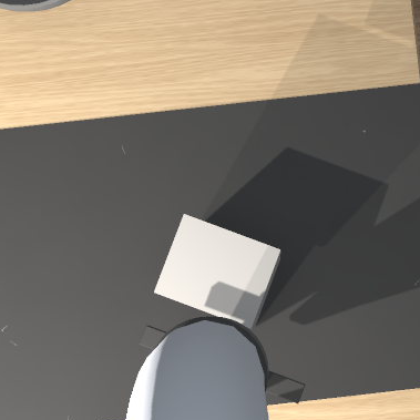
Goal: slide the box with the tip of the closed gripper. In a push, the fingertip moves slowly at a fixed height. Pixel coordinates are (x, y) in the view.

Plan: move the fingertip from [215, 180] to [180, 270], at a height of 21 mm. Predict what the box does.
It slides, and turns counterclockwise by about 30° (seen from above).
